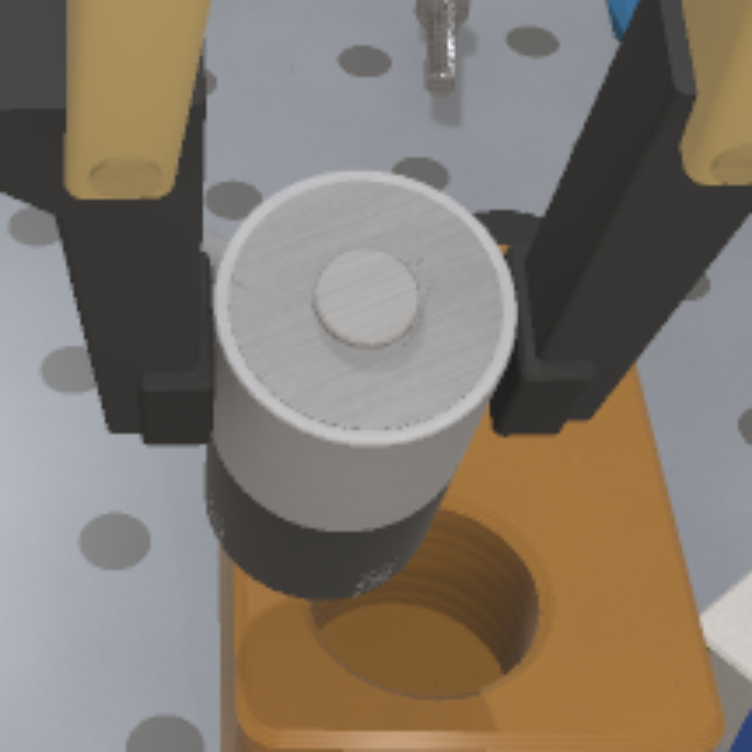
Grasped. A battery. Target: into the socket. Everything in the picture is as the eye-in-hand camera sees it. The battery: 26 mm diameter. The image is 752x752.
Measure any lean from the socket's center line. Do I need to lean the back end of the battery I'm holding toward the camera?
No.

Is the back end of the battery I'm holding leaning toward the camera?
Yes.

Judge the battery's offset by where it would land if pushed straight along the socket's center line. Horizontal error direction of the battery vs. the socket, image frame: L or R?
L

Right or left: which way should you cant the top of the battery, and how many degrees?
Left, 3 degrees

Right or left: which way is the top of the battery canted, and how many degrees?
Right, 3 degrees

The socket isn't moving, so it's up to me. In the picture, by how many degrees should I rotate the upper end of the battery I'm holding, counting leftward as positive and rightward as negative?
3°
